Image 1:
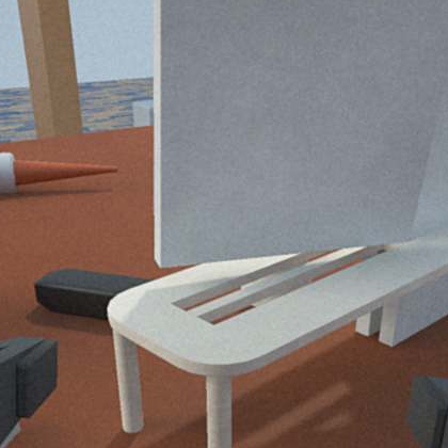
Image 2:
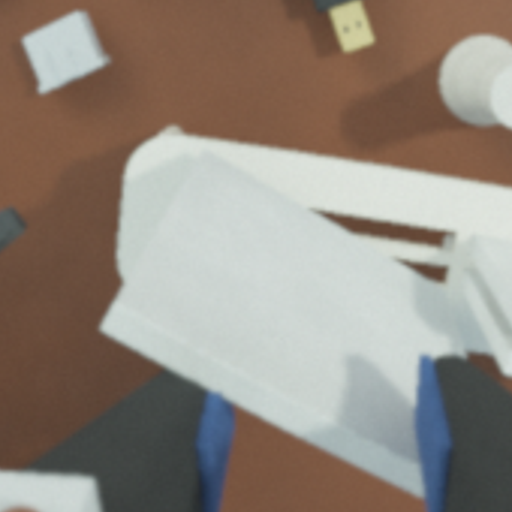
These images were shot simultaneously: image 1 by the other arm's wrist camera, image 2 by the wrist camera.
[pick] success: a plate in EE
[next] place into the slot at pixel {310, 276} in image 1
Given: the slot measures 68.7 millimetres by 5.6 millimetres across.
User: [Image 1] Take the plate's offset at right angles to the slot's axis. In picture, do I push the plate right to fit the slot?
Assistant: Yes
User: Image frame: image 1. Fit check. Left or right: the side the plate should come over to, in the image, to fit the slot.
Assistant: Right
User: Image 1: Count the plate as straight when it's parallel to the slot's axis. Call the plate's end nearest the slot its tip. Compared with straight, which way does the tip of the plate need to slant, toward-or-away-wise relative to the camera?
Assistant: Toward the camera
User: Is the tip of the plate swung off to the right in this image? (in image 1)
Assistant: No.
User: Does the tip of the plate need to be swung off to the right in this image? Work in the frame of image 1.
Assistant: Yes.
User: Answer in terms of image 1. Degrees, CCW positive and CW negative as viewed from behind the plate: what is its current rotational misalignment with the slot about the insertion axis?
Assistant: -23°
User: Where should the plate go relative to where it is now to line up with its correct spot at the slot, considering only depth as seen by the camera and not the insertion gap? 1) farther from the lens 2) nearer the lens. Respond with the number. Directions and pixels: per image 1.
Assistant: 2
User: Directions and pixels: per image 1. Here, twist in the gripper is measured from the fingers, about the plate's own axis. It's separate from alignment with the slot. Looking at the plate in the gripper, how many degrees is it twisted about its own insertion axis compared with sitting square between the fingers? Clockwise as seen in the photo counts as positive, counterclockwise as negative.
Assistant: 32°
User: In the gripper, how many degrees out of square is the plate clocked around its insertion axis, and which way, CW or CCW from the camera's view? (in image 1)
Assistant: 32° CW
